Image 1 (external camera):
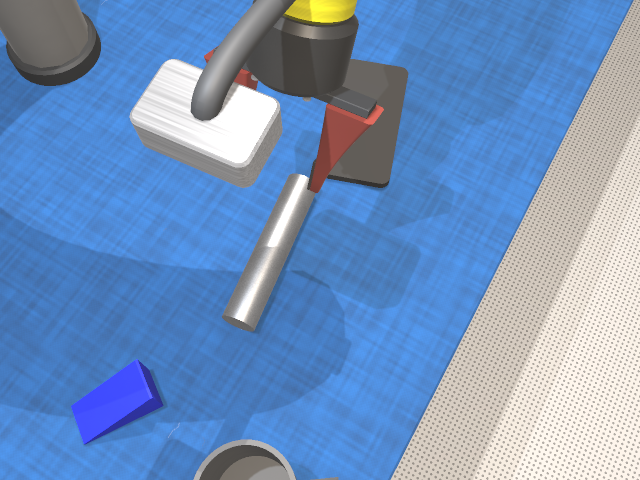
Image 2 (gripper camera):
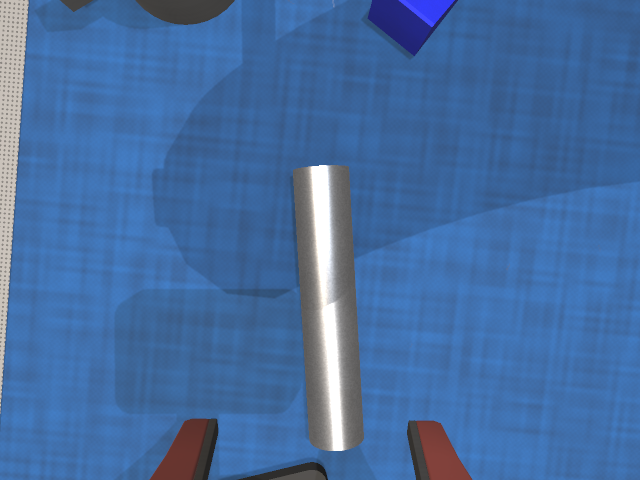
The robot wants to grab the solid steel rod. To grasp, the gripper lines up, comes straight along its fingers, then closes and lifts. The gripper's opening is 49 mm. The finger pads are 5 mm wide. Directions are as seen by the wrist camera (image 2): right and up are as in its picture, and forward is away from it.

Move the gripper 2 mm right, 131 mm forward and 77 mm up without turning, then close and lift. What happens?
It swings in the fingers, since they grip too far from its center of mass.

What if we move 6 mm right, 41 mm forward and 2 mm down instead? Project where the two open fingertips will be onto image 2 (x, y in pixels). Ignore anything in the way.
[261, 382] and [403, 383]

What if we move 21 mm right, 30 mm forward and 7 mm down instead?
[303, 410] and [454, 412]

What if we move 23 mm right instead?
[308, 424] and [496, 425]

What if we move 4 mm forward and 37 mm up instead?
[221, 280] and [404, 282]

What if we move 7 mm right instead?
[244, 424] and [433, 425]

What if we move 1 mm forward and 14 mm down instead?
[219, 474] and [406, 476]

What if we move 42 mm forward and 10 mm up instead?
[244, 348] and [384, 350]

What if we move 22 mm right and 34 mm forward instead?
[306, 383] and [453, 385]
